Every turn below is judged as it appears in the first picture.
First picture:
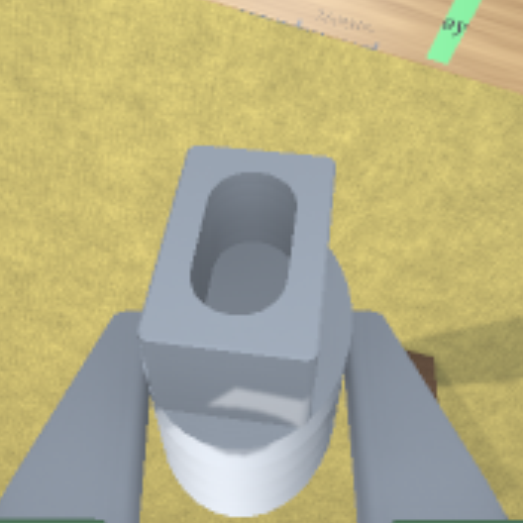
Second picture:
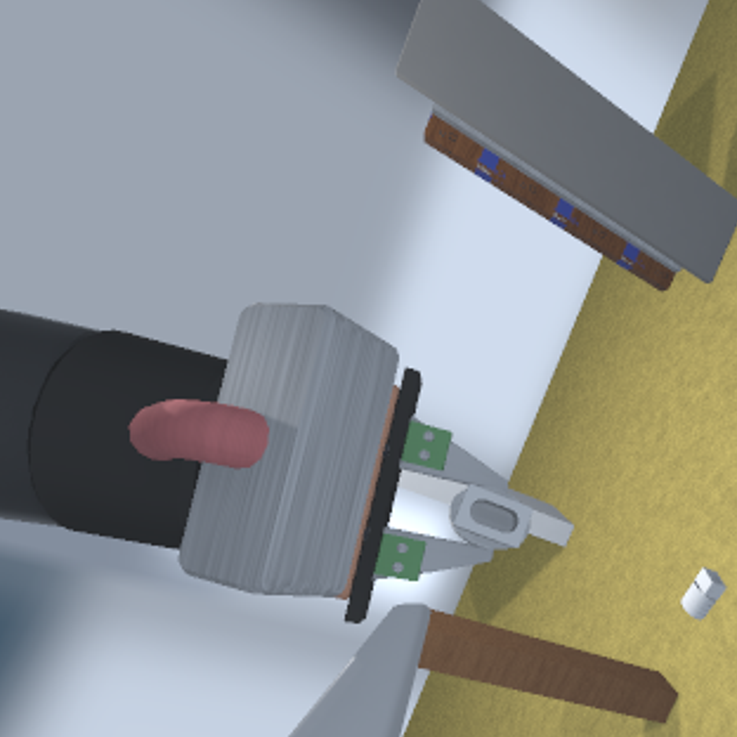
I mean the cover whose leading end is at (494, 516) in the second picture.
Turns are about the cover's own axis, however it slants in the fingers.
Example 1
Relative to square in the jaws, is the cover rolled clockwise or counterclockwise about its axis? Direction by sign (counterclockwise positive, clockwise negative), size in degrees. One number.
-8
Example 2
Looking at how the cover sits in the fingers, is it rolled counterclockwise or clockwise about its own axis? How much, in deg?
8° clockwise
